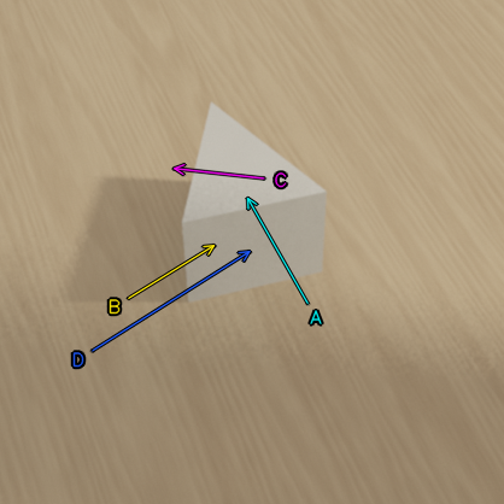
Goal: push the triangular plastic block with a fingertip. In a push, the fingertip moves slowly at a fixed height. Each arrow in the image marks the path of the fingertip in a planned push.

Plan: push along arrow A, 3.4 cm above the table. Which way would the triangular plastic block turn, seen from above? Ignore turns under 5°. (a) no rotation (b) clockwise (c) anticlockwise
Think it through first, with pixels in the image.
The push goes from (307, 303) to (247, 198).
In the image, it goes mostly up.
The center of mass is at (240, 211). Projected to the push's height, it's at (239, 182).
The push's line passes through the center of mass.
Pushing up, through the center of mass, slides it with almost no turn.
Answer: a
